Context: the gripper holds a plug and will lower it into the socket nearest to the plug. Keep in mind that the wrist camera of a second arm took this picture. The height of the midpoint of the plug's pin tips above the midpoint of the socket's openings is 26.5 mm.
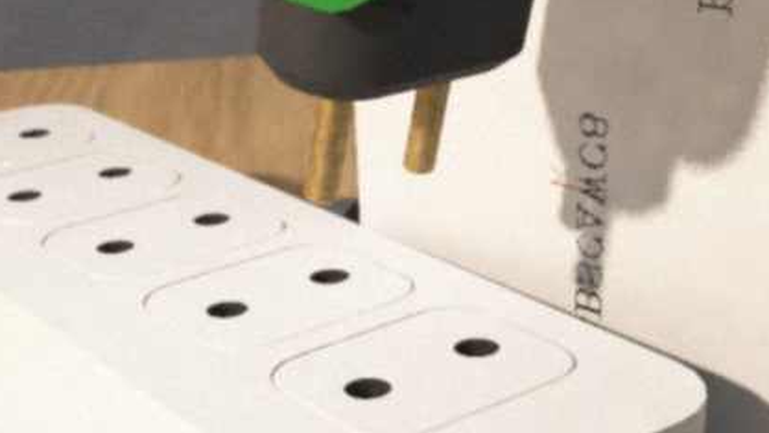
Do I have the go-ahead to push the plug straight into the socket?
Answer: Not yet. Tilt the plug's top 11° left and 4° to the far side, pivoting on its leading end. Roll it 11° clockwise, as seen from its top. Shift the plug 6.1 mm right. Then guide it straight in.
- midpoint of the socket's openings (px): (423, 367)
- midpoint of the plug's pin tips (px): (370, 184)
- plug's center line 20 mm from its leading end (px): (396, 31)
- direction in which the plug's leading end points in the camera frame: [-0.14, 0.84, 0.53]
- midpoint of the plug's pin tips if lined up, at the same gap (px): (418, 181)
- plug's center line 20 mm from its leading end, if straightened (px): (364, 27)
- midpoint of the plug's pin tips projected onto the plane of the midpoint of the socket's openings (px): (378, 369)
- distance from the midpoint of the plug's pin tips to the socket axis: 6.1 mm
